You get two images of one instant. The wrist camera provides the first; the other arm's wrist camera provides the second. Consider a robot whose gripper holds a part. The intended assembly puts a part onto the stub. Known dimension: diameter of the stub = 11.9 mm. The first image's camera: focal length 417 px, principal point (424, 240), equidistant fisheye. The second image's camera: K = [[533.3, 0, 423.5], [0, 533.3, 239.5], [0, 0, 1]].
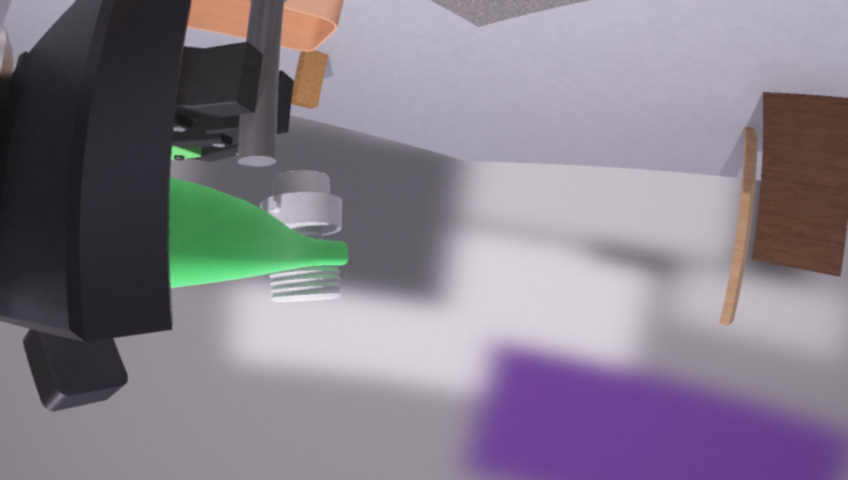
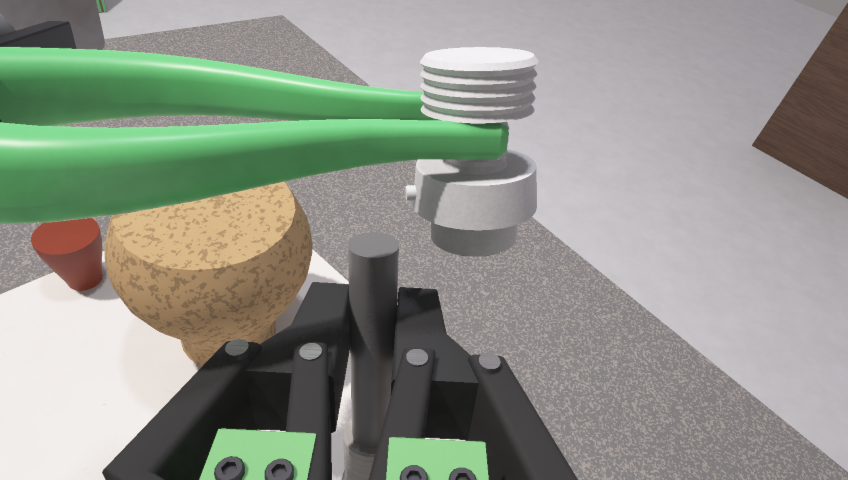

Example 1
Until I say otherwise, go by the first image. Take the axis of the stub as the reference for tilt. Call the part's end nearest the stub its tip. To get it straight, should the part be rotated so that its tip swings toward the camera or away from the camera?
Toward the camera

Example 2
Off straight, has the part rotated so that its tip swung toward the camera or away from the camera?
Away from the camera

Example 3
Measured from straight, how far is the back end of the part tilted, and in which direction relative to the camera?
5°, toward the camera

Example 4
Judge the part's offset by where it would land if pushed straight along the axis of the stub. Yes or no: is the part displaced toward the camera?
No

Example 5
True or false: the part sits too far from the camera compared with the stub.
True

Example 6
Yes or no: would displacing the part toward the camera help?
Yes

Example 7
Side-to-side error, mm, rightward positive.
14 mm
